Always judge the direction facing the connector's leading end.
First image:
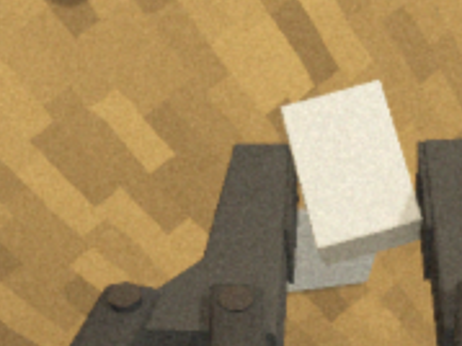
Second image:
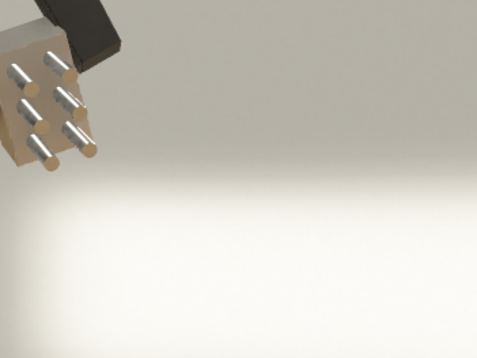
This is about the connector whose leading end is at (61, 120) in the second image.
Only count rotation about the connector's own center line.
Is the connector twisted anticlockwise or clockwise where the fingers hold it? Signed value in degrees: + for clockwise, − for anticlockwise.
14
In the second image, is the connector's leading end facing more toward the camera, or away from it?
toward
